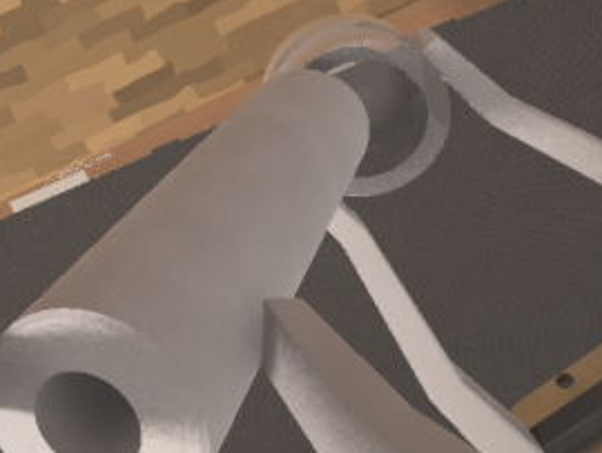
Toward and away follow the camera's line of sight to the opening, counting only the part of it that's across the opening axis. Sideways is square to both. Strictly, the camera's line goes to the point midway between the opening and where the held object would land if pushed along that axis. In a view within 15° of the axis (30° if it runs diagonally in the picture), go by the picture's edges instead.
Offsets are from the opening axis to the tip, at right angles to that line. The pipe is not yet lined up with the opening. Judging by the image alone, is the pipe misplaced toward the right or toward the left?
Toward the left
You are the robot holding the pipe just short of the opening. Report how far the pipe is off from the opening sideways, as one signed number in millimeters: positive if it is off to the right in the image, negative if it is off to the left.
-13 mm
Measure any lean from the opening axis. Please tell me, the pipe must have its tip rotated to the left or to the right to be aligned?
To the left.
